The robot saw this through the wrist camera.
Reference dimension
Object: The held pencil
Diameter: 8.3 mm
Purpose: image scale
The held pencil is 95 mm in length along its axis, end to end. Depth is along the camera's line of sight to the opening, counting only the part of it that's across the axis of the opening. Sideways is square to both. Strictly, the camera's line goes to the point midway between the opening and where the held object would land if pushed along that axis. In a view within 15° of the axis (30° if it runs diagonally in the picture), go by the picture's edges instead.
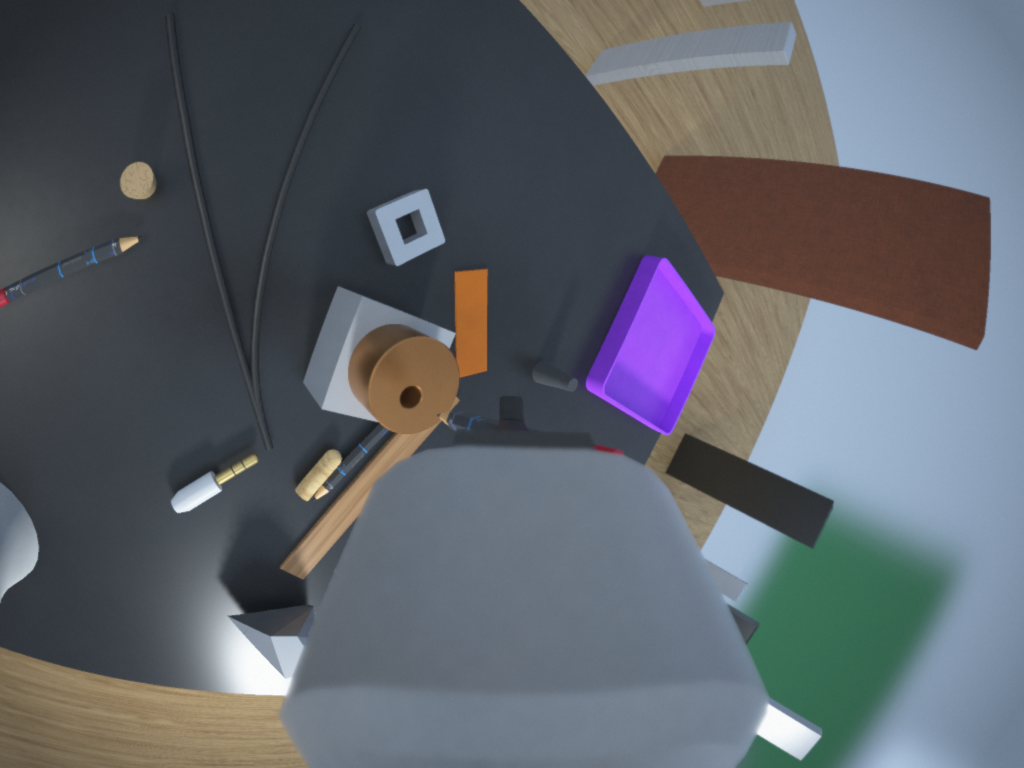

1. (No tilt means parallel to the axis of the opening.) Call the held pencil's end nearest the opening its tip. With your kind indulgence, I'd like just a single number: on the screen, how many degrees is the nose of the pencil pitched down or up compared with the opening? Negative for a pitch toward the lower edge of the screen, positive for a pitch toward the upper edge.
-11°
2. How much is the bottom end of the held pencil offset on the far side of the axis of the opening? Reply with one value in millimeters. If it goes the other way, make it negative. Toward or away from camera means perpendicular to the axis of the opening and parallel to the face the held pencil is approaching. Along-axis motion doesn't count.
4.4
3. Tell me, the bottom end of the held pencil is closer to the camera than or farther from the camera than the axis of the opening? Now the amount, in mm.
4.4 mm farther
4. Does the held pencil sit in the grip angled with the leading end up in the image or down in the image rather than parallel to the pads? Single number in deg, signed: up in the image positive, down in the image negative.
-12
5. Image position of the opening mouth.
(411, 397)
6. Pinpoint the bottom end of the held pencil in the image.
(437, 415)
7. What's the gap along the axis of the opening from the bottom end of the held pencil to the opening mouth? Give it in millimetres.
19.0 mm
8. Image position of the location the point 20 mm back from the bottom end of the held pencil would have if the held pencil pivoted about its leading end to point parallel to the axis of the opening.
(461, 432)
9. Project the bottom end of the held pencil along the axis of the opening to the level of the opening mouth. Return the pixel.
(418, 400)
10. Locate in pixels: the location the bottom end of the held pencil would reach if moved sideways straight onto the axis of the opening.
(430, 411)
